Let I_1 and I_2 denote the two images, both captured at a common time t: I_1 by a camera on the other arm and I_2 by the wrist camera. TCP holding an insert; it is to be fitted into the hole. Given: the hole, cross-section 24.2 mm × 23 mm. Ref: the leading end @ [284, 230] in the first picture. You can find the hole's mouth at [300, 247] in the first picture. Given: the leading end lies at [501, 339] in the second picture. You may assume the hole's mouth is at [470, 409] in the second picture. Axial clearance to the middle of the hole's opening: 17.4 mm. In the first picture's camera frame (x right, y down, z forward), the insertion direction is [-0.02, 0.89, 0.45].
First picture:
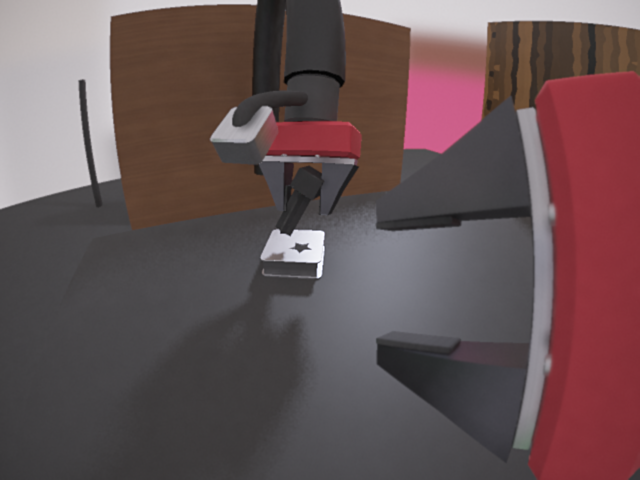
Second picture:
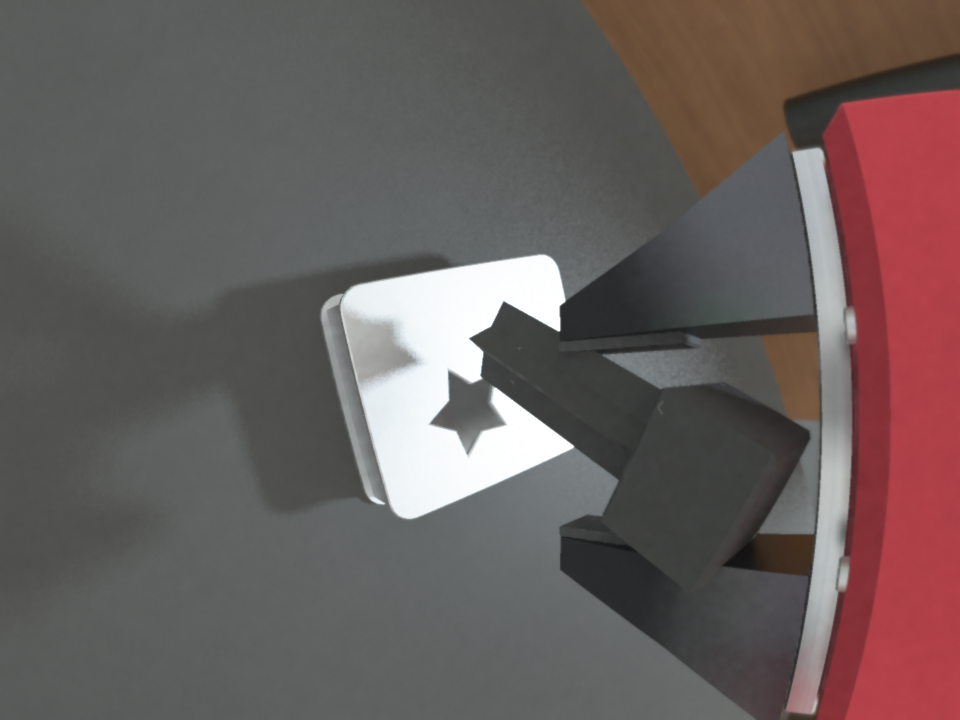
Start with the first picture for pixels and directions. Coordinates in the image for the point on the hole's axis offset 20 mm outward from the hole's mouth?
[300, 230]
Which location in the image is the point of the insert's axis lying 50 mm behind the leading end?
[305, 190]
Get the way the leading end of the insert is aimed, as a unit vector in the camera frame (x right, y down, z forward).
[-0.48, 0.78, 0.40]
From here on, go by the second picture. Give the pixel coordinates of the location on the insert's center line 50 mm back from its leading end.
[669, 448]
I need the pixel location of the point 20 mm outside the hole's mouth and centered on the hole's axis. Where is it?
[515, 414]
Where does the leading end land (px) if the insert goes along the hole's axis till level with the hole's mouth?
[463, 343]
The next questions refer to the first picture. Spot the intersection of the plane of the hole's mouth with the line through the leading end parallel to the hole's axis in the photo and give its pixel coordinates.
[284, 245]
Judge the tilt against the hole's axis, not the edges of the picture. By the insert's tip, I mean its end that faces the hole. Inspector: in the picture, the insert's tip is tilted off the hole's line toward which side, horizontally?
Left
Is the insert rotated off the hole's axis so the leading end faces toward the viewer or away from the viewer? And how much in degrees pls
away, 3.9°
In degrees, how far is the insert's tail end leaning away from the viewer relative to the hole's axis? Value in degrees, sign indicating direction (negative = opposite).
-3.9
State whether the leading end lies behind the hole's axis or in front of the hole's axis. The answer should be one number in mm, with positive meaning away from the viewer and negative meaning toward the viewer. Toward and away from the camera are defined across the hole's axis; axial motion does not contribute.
5.2
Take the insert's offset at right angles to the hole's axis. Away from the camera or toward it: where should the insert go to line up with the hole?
Toward it
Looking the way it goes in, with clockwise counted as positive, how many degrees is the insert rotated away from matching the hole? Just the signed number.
+15.3
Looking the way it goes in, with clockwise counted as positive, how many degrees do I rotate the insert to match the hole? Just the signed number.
-15.3
